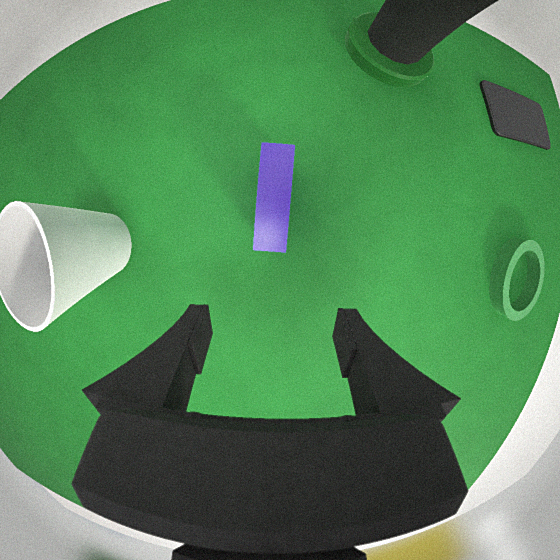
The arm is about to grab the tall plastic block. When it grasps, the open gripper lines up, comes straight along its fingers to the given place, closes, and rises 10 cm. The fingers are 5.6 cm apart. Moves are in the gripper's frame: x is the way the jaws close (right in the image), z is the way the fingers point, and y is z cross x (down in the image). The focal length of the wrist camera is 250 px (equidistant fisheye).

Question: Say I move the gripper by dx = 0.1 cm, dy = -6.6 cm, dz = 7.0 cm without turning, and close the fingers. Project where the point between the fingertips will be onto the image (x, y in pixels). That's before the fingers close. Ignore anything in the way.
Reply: (279, 157)

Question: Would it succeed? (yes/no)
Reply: yes
